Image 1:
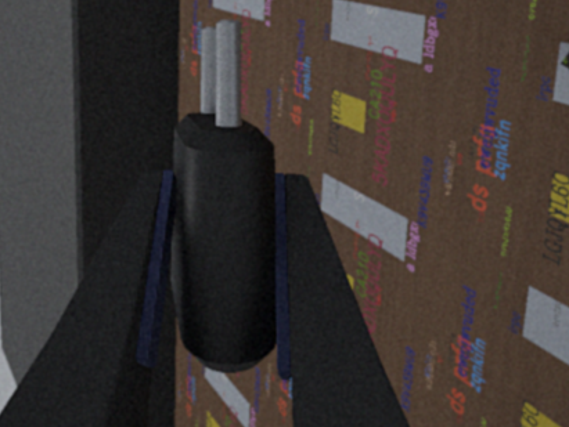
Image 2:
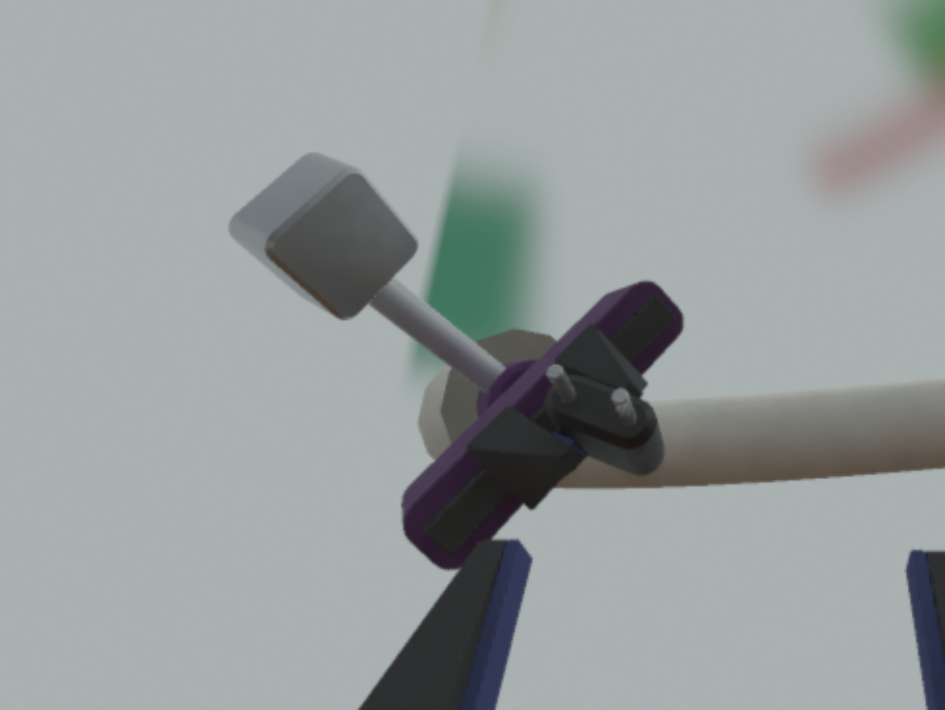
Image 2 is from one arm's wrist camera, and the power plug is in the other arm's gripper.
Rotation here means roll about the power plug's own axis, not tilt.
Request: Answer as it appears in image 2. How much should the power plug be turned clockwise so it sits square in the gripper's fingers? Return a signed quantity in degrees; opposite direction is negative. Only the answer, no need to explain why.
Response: +18
